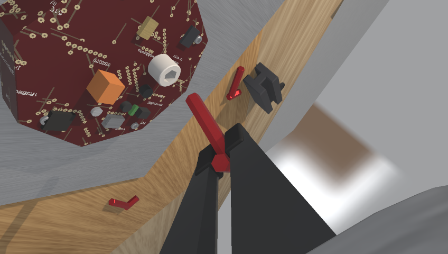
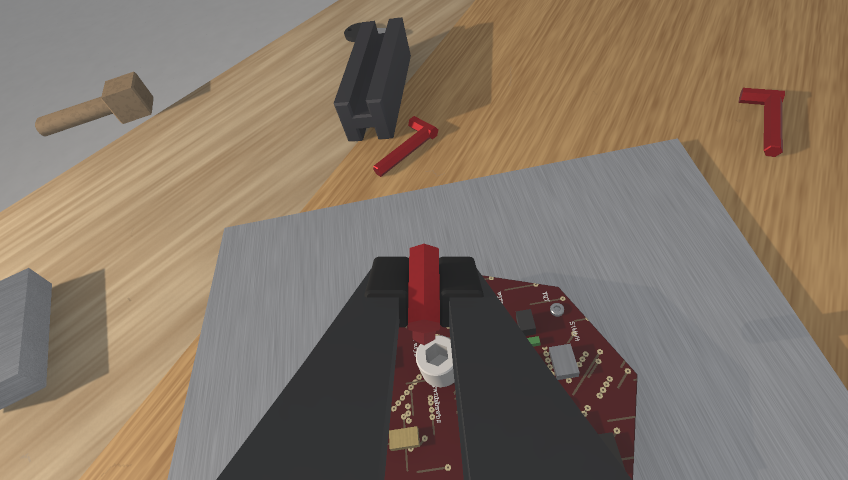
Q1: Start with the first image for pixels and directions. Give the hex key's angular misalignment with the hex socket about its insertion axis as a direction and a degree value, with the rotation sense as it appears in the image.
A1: clockwise 6 deg
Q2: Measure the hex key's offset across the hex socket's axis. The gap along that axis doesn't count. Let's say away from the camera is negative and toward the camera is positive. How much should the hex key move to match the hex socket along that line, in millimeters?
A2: -1.8 mm
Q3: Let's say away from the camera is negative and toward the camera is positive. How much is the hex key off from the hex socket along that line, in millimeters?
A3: +1.8 mm
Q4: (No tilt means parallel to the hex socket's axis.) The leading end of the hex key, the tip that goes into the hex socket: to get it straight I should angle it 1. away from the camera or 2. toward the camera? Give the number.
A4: 2
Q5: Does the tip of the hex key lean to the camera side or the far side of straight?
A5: It leans to the far side, by 4°.
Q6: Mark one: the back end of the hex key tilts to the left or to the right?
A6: left
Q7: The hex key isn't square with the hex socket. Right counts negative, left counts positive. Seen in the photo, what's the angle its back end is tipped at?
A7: 11°
